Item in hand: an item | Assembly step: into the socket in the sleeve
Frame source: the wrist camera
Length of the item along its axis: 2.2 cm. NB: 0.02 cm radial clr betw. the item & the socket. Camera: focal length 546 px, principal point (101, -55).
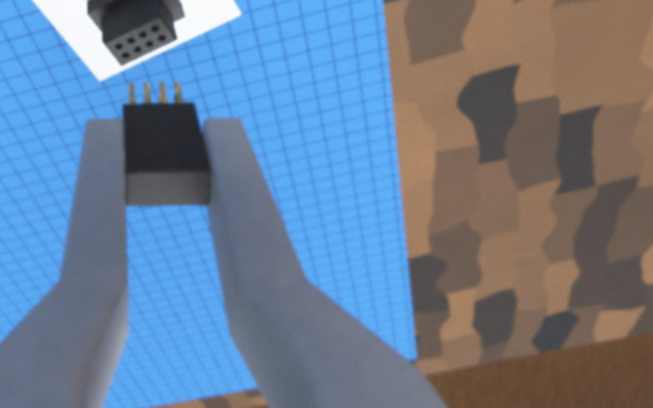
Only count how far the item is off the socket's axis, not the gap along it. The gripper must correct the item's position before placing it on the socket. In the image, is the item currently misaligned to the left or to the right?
To the right

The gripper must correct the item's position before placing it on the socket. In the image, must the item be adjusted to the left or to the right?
To the left

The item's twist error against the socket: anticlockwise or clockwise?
The twist error is clockwise.

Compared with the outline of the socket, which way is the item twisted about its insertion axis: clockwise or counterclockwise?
It's twisted clockwise.

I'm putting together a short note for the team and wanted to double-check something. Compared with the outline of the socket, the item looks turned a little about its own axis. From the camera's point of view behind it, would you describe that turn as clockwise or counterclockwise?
Clockwise

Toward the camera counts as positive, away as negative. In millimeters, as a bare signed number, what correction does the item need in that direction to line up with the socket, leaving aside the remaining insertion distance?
2

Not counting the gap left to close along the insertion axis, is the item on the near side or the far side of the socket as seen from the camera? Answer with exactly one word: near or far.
far

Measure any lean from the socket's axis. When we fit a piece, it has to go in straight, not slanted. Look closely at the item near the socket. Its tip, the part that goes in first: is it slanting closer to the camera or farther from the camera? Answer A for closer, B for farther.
B

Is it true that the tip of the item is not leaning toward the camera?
Yes

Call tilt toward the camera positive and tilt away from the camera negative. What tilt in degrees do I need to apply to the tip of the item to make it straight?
+10°
